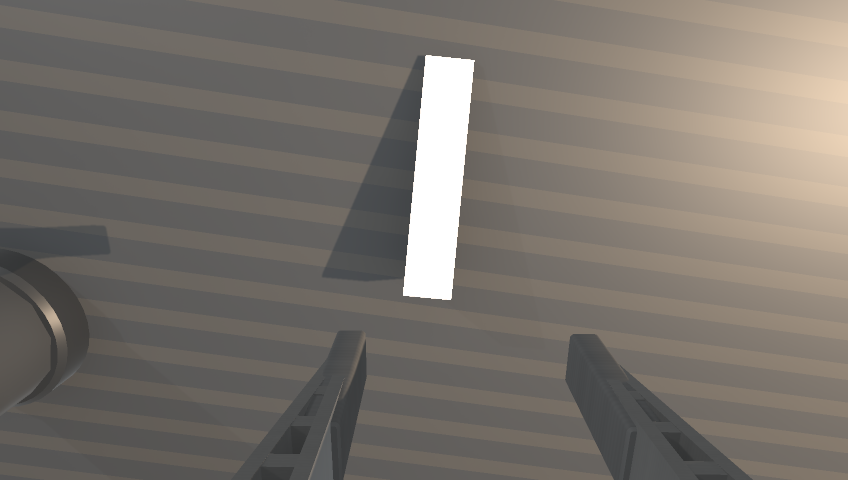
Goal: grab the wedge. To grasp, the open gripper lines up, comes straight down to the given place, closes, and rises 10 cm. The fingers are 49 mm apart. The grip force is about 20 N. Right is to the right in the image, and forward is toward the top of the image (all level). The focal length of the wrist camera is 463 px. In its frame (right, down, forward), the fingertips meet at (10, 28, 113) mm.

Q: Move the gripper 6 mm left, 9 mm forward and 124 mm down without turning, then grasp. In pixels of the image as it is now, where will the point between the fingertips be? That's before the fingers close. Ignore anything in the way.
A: (434, 208)

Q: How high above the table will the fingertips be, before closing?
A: 16 mm

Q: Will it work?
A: Yes
